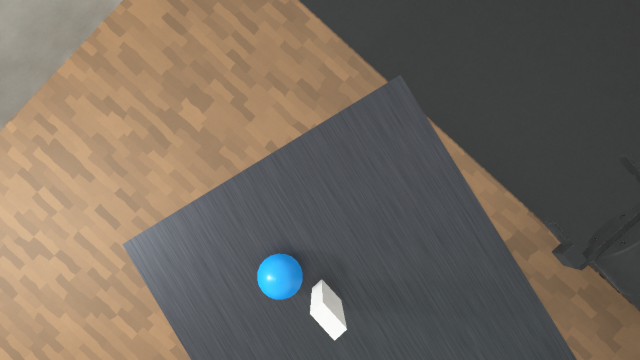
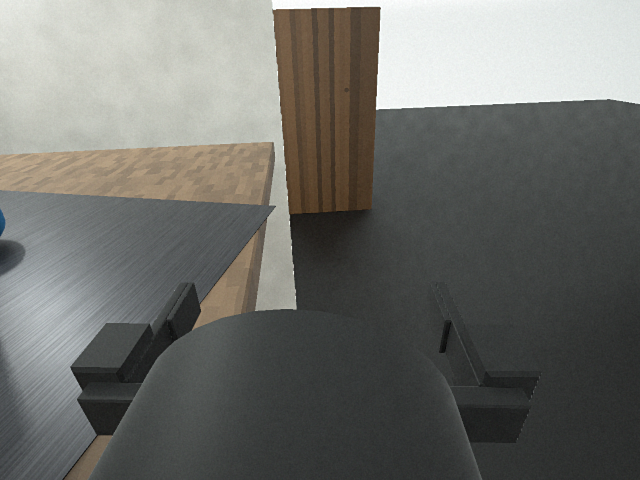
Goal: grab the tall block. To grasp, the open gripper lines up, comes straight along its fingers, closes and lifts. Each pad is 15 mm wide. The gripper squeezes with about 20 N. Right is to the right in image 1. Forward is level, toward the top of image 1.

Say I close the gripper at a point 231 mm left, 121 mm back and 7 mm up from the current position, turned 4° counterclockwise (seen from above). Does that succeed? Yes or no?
No
